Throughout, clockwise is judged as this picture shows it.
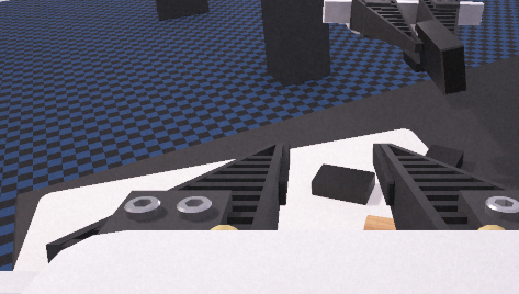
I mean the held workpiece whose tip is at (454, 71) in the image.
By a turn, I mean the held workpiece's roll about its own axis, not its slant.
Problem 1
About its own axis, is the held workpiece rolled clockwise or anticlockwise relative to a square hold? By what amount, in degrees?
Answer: anticlockwise, 13.9 deg
